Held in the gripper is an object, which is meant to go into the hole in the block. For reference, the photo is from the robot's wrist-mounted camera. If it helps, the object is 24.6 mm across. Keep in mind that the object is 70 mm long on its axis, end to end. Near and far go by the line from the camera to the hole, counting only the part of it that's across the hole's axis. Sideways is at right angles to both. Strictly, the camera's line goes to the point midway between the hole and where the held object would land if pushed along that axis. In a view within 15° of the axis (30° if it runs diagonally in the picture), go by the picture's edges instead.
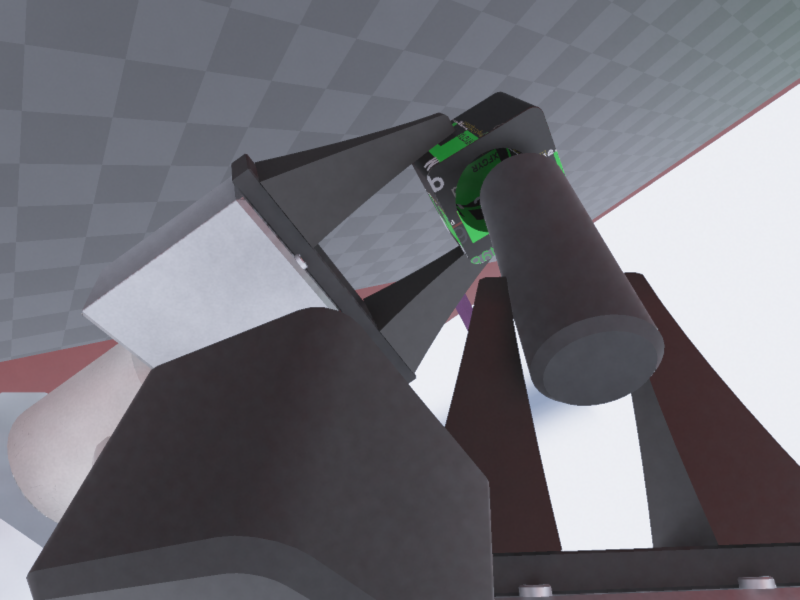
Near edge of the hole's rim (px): x=466, y=166
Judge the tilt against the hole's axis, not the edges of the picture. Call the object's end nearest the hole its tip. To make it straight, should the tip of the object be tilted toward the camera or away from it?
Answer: The tip should be tilted 3° toward the camera.
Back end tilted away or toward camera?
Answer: toward
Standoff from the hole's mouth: 4.9 mm
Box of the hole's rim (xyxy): [455, 148, 537, 232]
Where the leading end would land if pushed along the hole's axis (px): x=514, y=184
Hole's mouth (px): x=497, y=191
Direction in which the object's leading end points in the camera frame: [-0.02, -0.64, 0.76]
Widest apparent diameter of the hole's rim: 91 px
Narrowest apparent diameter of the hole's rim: 75 px
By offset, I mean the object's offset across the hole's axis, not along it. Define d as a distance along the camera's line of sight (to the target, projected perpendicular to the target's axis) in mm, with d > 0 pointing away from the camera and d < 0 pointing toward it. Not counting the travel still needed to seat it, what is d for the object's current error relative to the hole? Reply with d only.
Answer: 2.9
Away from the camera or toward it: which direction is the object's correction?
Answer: Toward the camera.
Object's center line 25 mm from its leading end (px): x=541, y=237
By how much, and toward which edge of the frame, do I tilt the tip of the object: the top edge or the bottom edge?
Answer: 14° toward the bottom edge
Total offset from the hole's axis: 5.6 mm
